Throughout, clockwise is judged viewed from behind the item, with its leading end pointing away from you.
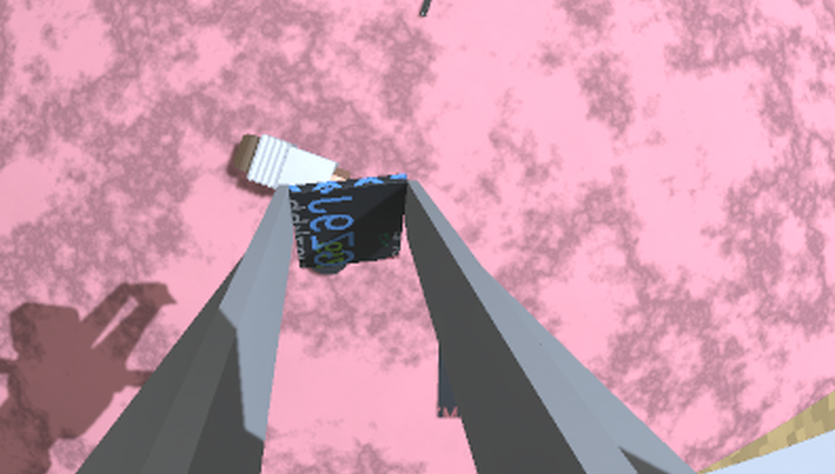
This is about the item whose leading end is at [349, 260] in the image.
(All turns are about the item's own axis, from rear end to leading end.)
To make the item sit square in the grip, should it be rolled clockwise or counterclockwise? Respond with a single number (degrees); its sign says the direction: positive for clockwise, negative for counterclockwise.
+5
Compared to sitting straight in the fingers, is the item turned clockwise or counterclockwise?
Counterclockwise
